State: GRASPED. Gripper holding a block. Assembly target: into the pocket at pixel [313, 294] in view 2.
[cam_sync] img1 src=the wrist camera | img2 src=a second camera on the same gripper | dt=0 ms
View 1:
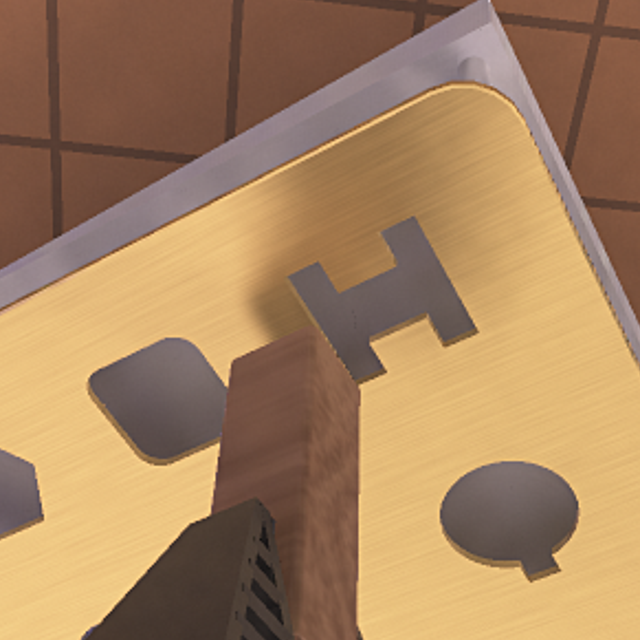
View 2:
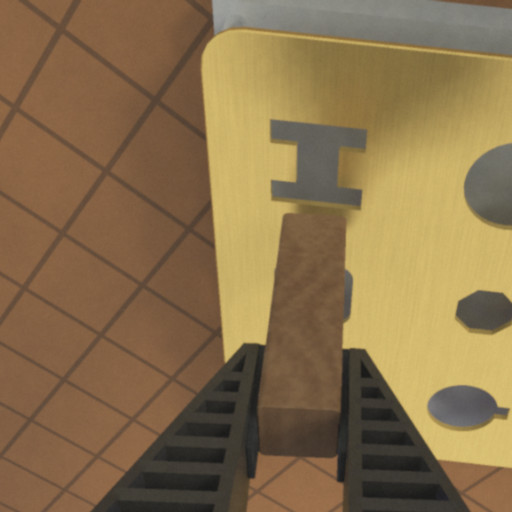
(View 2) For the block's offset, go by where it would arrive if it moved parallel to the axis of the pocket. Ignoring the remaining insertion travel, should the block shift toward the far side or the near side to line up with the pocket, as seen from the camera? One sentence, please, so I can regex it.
It should shift toward the far side.
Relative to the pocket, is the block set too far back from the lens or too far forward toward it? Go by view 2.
Too far forward toward the lens, 26.2 mm.
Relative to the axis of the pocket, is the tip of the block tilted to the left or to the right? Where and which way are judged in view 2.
Left
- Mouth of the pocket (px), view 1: [166, 404]
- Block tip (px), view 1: [296, 377]
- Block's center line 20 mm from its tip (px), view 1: [290, 461]
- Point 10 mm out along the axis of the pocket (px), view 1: [156, 438]
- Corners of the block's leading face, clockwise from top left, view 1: [227, 361], [314, 321], [363, 393], [279, 428]
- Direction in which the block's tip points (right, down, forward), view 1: [0.00, -0.69, 0.72]
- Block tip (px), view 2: [314, 239]
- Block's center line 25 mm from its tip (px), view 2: [308, 306]
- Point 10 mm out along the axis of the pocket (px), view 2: [308, 317]
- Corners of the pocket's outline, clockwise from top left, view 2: [273, 259], [354, 268], [349, 326], [274, 318]
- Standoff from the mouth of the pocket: 8.7 mm
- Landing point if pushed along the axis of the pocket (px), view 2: [318, 219]
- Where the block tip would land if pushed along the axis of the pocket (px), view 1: [300, 348]
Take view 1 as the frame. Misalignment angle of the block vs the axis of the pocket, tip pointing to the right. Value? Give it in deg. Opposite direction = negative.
-3
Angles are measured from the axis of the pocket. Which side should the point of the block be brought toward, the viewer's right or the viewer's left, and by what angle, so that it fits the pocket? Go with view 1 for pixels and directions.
The viewer's right, 3°
